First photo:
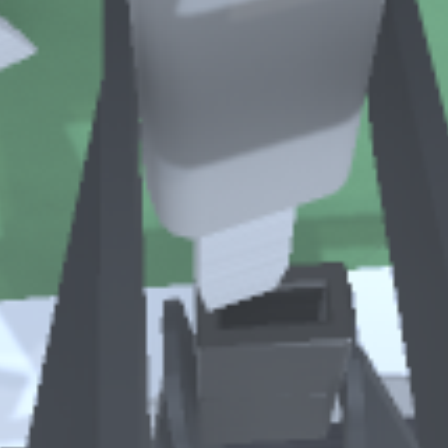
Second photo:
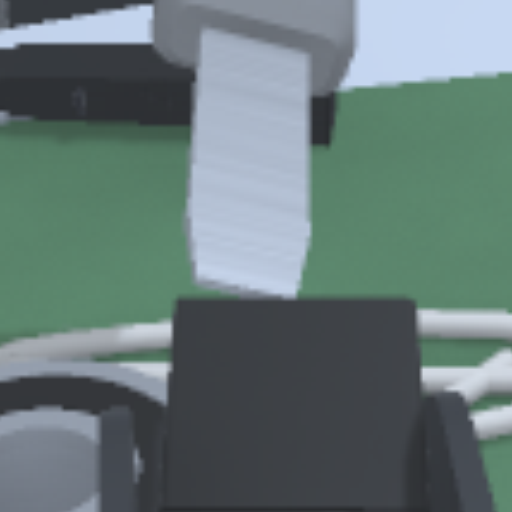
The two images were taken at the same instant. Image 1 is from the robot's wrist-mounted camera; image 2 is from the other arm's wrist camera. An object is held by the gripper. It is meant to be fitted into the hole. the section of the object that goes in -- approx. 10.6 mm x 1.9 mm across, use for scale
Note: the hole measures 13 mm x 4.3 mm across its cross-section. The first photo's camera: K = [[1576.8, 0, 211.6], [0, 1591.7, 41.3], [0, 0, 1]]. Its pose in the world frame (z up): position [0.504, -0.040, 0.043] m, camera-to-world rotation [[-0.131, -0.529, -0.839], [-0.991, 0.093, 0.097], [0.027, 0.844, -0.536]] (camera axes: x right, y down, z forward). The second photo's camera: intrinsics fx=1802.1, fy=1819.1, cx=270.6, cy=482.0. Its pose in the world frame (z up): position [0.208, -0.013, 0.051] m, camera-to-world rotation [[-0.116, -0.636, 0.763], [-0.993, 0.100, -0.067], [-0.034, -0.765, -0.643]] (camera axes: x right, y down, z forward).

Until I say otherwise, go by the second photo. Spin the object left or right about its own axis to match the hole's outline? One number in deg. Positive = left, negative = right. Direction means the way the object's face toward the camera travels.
16
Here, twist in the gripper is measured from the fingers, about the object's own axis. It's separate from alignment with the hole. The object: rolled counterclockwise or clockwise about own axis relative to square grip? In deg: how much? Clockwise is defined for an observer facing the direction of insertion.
16 degrees counterclockwise
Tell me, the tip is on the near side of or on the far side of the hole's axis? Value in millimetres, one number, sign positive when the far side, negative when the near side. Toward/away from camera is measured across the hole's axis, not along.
-0.5
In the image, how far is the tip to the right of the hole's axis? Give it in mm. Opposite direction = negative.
-4.1
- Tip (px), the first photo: (240, 296)
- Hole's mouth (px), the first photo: (273, 305)
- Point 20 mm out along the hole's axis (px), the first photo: (279, 248)
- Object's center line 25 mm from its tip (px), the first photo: (244, 219)
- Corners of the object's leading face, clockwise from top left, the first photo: (205, 303), (272, 281), (275, 288), (208, 311)
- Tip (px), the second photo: (244, 292)
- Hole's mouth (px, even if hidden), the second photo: (295, 344)
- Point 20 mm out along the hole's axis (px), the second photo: (295, 193)
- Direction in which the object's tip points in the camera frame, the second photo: [-0.01, 0.71, -0.70]
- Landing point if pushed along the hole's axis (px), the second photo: (243, 338)
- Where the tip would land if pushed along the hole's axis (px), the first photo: (239, 311)
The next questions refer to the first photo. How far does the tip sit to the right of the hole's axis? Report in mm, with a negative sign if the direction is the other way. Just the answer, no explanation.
-4.0
